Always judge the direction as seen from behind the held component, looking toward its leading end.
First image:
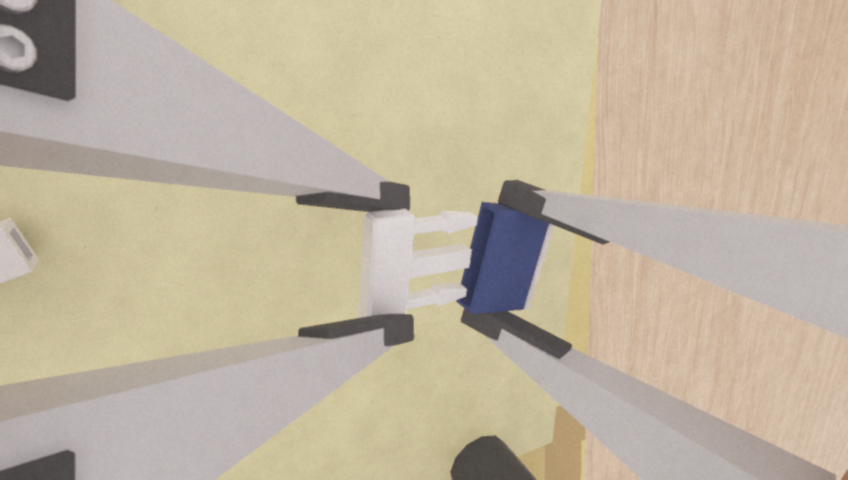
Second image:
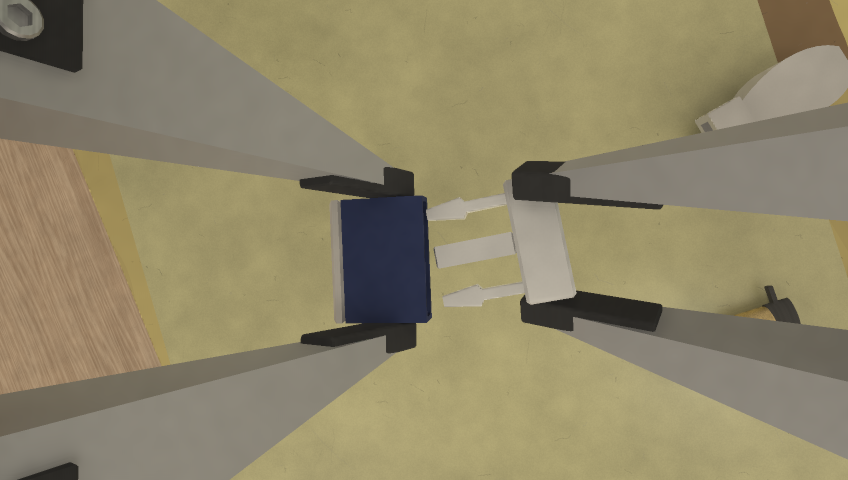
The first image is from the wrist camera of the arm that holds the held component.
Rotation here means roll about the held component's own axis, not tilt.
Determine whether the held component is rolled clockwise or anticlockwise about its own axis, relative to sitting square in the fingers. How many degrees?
clockwise, 25°
